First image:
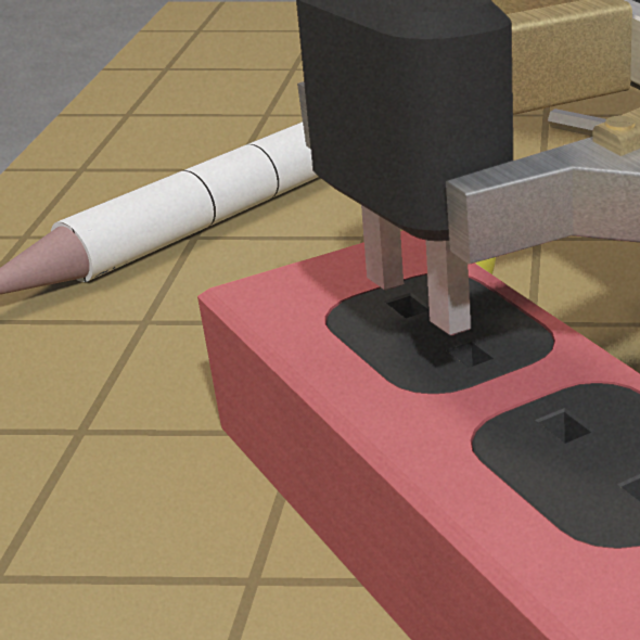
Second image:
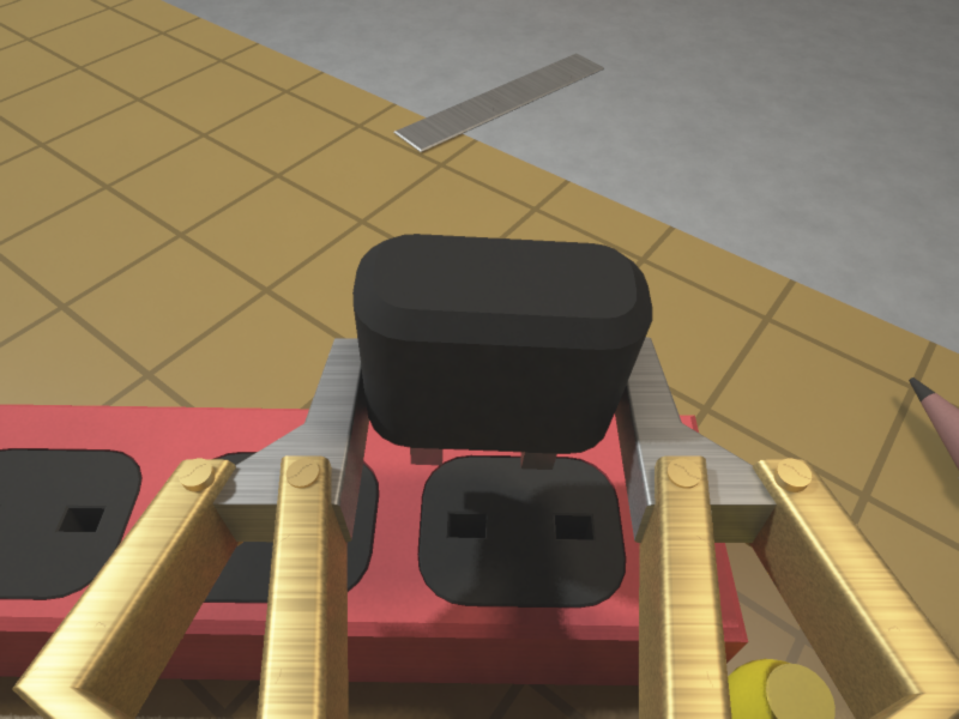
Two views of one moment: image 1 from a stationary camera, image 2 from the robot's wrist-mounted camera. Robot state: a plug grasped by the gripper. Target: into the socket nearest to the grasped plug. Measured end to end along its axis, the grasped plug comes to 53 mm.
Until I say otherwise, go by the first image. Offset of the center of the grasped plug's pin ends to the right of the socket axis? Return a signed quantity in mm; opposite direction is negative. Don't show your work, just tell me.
-3.5
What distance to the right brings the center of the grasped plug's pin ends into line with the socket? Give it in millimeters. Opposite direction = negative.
3.5
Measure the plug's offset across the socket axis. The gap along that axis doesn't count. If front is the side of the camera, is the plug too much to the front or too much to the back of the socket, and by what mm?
Too much to the front, 11.5 mm.
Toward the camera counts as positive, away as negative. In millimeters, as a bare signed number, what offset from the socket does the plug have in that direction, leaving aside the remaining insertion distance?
11.5
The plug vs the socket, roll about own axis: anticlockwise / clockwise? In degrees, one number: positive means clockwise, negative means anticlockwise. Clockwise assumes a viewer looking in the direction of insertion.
0.0
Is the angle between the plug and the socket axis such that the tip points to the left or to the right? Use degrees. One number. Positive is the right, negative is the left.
-0.8
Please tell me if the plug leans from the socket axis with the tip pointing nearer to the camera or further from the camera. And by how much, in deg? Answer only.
nearer, 3.6 deg
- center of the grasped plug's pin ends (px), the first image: (416, 304)
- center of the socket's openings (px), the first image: (438, 328)
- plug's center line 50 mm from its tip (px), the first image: (399, 8)
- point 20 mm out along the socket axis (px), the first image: (431, 230)
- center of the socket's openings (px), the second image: (520, 525)
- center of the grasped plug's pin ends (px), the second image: (481, 459)
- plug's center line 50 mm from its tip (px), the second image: (503, 289)
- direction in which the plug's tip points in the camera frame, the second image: [-0.06, 0.60, 0.80]
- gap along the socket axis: 11.5 mm
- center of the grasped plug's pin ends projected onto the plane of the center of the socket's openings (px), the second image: (480, 487)
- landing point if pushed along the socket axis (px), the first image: (421, 361)
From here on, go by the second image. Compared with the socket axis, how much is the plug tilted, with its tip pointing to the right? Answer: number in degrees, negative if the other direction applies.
-2.9
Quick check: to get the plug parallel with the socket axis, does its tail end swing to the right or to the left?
left
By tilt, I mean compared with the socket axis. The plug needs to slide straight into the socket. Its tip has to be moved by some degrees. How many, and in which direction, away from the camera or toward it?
2.3 degrees, toward the camera.
